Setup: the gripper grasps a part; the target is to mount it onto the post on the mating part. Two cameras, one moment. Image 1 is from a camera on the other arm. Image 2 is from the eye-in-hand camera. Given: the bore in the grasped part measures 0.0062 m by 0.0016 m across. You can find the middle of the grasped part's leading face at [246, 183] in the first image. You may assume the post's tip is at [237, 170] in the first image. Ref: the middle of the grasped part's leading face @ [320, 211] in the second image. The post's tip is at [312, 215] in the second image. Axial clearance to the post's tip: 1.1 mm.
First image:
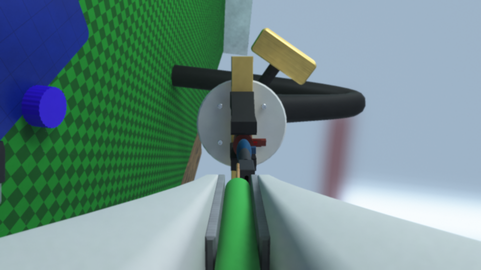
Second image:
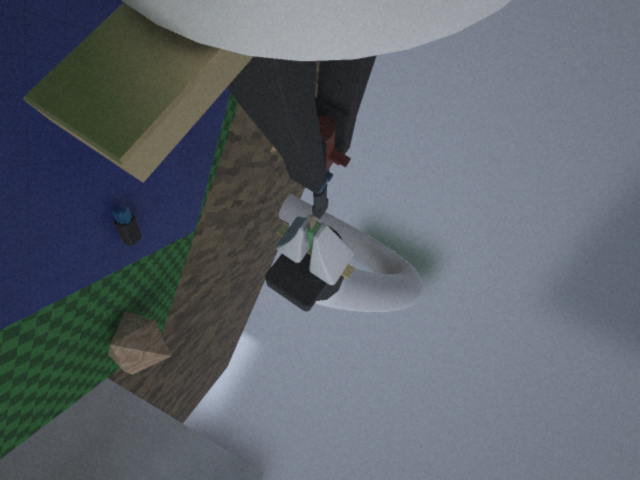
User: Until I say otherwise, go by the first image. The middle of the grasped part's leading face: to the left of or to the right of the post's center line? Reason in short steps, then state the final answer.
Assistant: Leading end at [246, 183], post at [237, 170]
Gap along the axis ≈ 1.1 mm
Pushed straight on, it lands at [246, 184]
Its miss has a component of 8.1 px to the right
Scale that way ≈ 2.71 px/mm
Offset = 8.1 / 2.71 = 3.0 mm
Final answer: right
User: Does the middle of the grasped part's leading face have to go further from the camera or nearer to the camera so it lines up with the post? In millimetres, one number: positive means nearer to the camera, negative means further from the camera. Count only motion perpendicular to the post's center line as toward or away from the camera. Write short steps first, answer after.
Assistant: The first image: leading end at [246, 183], post at [237, 170]
The second image: leading end at [320, 211], post at [312, 215]
Let g be the gap along the axis, d the offset away from the first image's camera, and s the offset to the right in the first image
s ≈ 3.0 mm
In the first image it looks -4.8 mm out along the axis: 0.29 g - 0.96 d + 0.05 s = -4.8
In the second image it looks 2.4 mm out along the axis: 0.35 g + 0.71 d - 0.61 s = 2.4
Solving: g = 1.0 mm, d = 5.5 mm
Final answer: 5.5
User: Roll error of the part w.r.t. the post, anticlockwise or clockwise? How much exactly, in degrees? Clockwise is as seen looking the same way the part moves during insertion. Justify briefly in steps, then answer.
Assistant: Across its leading end, its midline runs from [238, 183] to [254, 183]
Matched to the post, that would run from [238, 183] to [254, 183]
So it's rolled about 0°
Final answer: 0°
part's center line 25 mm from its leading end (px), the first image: [245, 165]
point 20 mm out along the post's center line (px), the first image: [237, 157]
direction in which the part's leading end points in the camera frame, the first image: [0.01, 0.17, -0.99]
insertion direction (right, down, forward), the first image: [0.01, 0.17, -0.99]
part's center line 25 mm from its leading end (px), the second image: [320, 196]
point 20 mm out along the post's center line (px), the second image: [311, 204]
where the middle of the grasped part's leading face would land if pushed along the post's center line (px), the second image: [320, 211]
